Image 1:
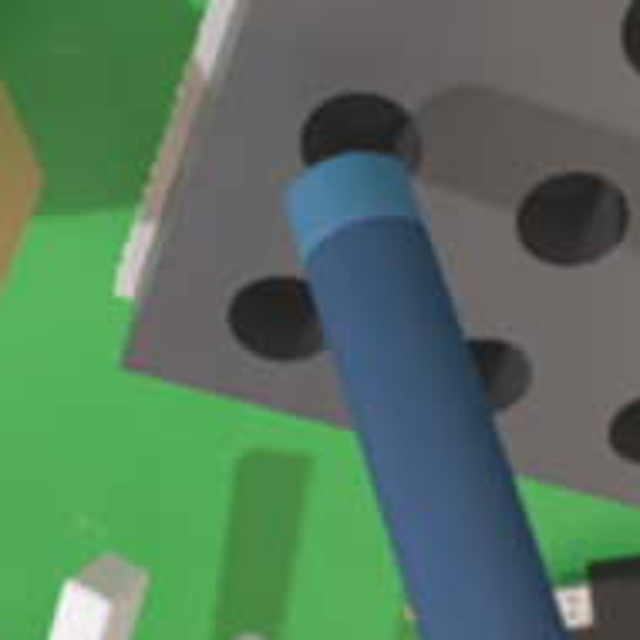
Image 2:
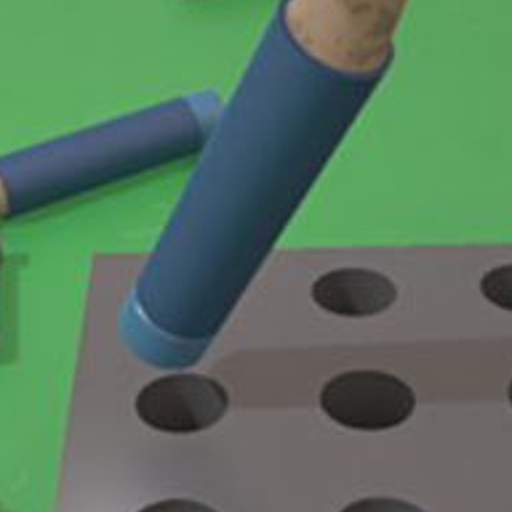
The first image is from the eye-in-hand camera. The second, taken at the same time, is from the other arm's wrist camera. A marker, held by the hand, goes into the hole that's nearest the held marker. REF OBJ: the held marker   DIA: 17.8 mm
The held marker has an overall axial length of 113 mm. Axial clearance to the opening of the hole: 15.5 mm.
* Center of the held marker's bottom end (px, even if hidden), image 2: (161, 333)
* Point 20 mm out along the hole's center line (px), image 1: (361, 222)
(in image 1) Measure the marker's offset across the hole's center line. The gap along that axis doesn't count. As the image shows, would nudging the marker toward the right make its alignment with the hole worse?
No
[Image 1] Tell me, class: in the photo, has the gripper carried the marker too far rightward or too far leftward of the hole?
It has carried it too far leftward.
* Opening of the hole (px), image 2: (181, 402)
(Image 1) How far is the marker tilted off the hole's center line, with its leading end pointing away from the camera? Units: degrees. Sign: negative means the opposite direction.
-23
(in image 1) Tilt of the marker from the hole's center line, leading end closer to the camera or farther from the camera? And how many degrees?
Closer, 23°
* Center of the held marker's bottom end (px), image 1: (345, 186)
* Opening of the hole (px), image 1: (361, 146)
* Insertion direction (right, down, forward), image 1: [-0.10, -0.67, 0.73]
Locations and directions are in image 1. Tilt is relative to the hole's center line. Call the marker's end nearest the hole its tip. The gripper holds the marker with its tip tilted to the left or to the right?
The tip is tilted to the left.
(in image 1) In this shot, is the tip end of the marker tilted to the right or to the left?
It's tilted to the left.
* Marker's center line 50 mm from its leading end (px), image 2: (265, 154)
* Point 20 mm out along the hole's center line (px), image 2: (176, 320)
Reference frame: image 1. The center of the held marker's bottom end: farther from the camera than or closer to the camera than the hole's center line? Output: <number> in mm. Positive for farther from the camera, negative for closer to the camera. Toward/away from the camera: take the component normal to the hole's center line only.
-3.0
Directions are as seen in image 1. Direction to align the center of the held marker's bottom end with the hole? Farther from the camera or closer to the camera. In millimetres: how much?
Farther, 3.0 mm
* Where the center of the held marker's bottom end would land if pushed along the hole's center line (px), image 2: (166, 396)
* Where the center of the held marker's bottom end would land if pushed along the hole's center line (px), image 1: (346, 128)
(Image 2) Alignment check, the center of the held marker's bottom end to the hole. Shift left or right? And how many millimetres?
Right, 3.0 mm
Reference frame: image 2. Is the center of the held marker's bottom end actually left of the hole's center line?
Yes
